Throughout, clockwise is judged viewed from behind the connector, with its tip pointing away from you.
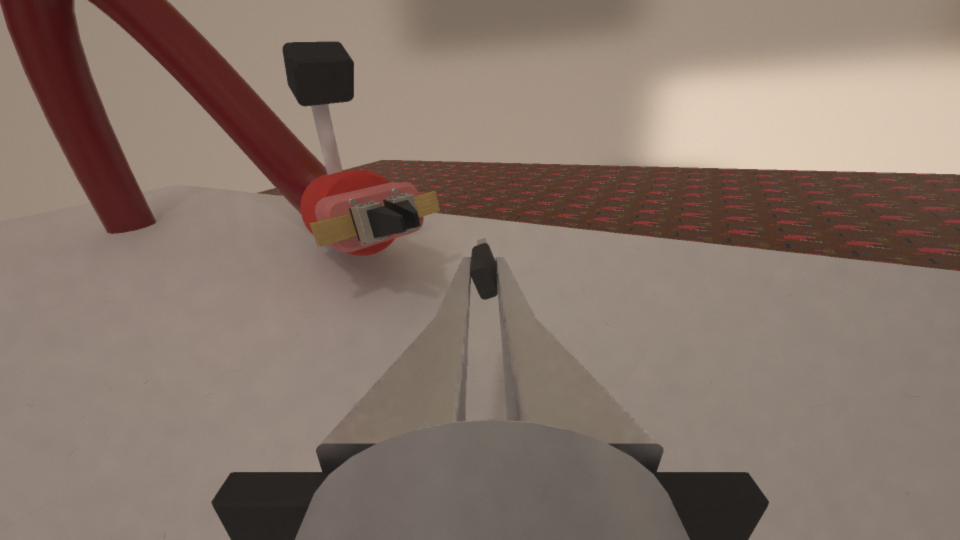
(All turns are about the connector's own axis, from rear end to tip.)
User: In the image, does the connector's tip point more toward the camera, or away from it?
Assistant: Away
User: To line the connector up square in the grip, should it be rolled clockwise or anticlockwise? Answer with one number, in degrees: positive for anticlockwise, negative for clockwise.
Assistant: -22
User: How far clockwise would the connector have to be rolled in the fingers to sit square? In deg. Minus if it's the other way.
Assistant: 22
